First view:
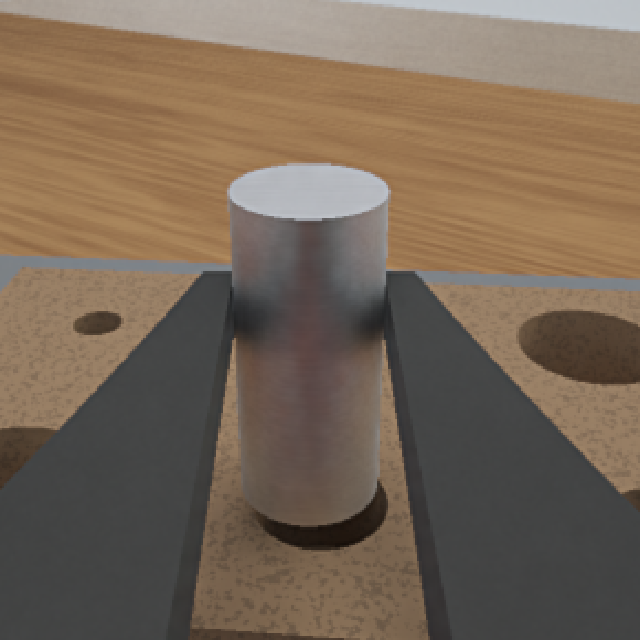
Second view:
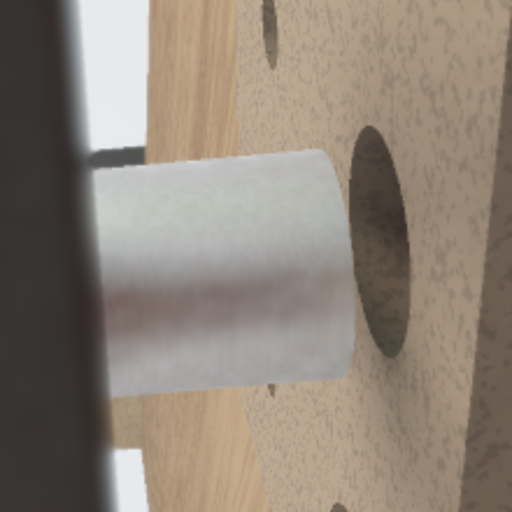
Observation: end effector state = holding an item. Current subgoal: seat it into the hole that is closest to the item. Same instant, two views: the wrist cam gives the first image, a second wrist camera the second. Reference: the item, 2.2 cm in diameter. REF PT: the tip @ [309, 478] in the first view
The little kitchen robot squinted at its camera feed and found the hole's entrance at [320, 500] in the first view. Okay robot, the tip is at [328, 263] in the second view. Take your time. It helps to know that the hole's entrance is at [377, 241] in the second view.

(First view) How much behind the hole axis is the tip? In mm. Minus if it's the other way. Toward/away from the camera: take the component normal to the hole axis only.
-0.1
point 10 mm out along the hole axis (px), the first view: [320, 451]
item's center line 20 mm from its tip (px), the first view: [309, 372]
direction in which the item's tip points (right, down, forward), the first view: [0.00, 0.91, 0.42]
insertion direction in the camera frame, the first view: [0.00, 0.90, 0.43]
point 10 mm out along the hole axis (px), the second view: [272, 251]
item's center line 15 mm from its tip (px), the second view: [171, 277]
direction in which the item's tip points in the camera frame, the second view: [0.99, -0.09, -0.06]
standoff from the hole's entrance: 4.6 mm
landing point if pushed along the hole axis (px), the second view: [377, 259]
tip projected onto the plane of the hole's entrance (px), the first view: [309, 501]
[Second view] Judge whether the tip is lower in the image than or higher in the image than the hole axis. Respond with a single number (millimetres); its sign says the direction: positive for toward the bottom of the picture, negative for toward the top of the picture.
1.6
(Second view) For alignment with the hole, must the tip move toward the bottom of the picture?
no
